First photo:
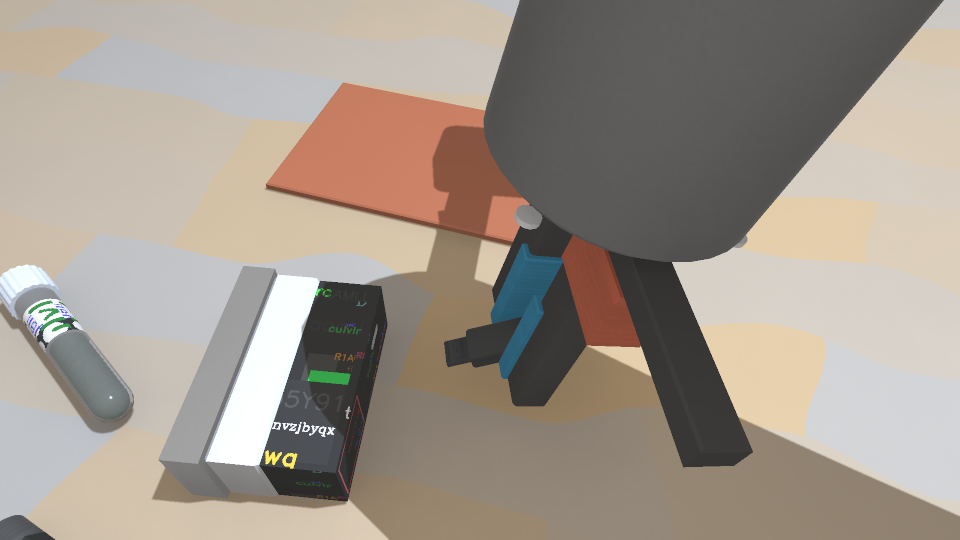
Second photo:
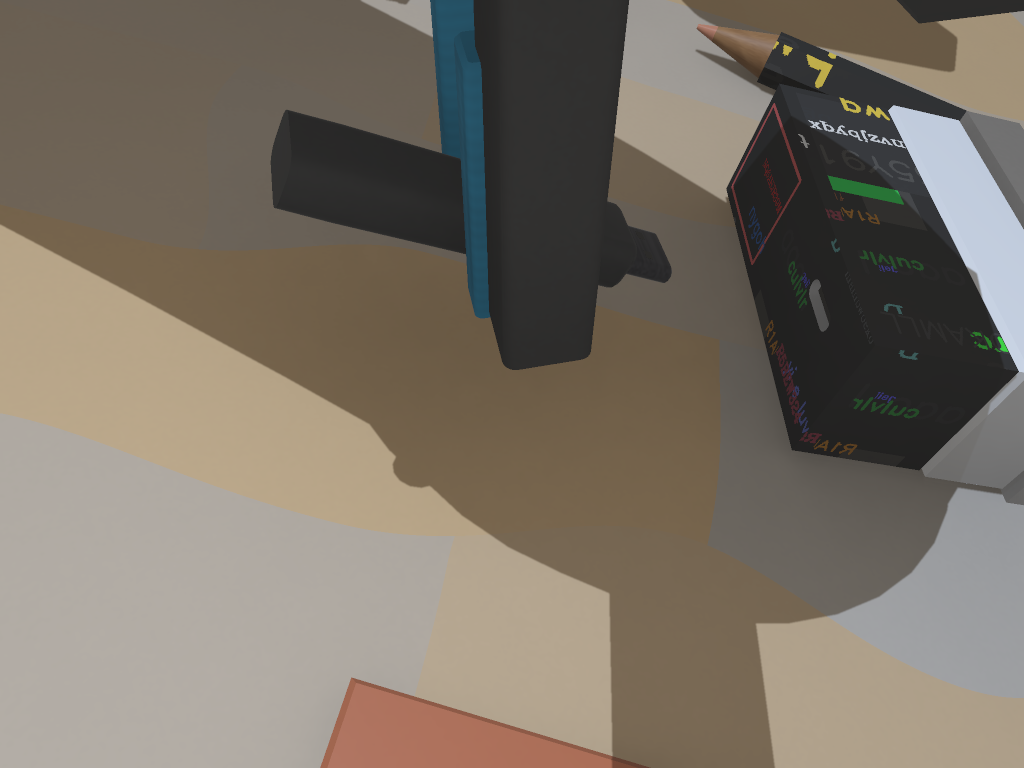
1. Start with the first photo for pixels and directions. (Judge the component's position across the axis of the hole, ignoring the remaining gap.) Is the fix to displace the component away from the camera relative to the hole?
Yes
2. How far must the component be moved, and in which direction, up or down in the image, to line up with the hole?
3 mm up
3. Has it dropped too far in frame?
Yes
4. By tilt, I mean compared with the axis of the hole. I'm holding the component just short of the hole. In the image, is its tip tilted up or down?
Down
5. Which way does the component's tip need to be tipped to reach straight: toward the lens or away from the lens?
Toward the lens, by 5°.
